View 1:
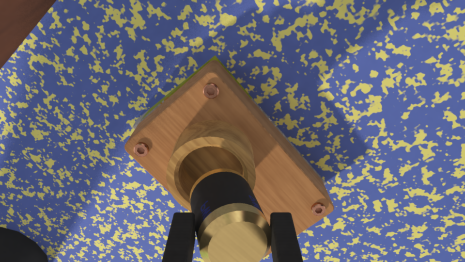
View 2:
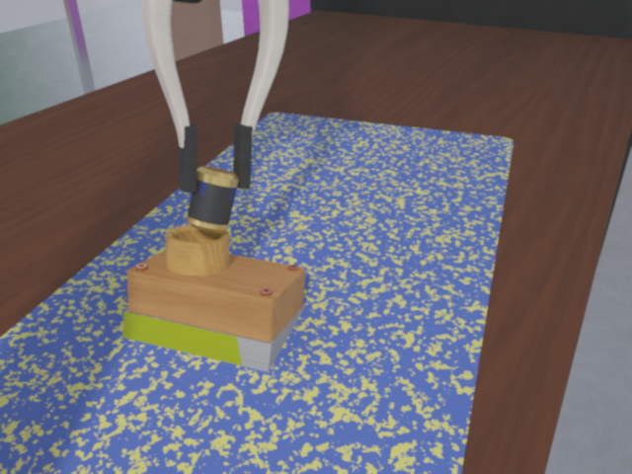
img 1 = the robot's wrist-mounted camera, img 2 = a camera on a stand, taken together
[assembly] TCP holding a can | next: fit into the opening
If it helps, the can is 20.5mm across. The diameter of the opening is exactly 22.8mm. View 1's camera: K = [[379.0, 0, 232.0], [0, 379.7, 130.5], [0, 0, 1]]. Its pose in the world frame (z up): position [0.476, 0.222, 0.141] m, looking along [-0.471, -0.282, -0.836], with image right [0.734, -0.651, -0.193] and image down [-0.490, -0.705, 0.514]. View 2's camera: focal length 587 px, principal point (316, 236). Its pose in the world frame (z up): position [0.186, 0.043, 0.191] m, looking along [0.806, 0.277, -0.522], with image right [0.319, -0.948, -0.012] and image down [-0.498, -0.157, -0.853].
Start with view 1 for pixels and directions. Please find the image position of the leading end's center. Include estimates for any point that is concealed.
(219, 193)
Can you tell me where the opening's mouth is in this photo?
(211, 178)
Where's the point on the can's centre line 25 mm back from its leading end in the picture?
(235, 238)
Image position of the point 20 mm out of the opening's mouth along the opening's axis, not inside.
(207, 211)
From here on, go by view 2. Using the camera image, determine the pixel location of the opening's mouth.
(198, 234)
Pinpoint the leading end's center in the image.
(206, 227)
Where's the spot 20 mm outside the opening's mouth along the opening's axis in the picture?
(198, 194)
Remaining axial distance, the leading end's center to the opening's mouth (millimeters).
4 mm
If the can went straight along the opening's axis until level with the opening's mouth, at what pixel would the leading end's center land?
(206, 235)
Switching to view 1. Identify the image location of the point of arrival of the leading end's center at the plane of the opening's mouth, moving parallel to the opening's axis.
(219, 186)
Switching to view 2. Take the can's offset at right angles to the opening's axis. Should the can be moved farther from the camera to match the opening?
Yes
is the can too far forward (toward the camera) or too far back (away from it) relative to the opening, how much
too far forward, 2 mm
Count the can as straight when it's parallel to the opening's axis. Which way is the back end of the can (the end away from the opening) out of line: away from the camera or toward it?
Away from the camera
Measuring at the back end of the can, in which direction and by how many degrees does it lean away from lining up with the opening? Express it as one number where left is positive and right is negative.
-11°
